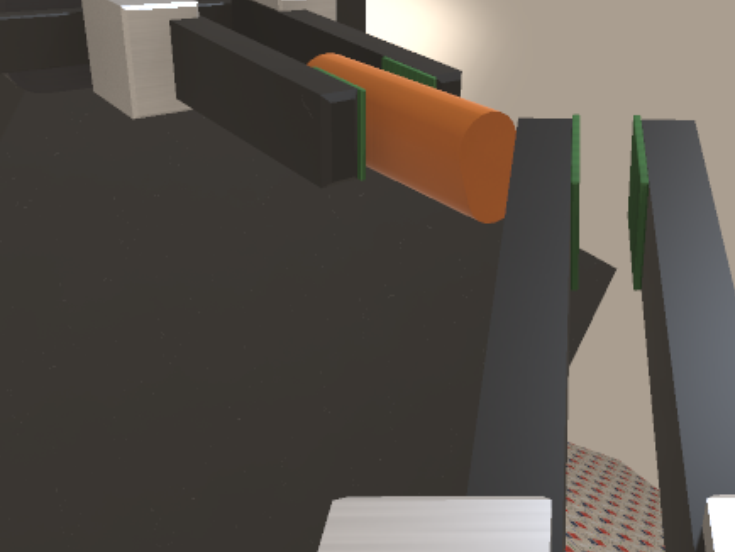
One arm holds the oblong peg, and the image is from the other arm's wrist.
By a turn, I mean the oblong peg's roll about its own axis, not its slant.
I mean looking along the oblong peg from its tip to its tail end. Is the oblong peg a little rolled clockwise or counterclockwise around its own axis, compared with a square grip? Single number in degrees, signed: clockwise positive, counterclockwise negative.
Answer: -15
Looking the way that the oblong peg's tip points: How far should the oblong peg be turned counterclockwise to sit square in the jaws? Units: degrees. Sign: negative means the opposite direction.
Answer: 15
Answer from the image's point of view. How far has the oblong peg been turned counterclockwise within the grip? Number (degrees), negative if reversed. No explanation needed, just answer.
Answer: 15
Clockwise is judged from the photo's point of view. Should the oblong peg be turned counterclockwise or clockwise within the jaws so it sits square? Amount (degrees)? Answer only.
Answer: clockwise, 15°
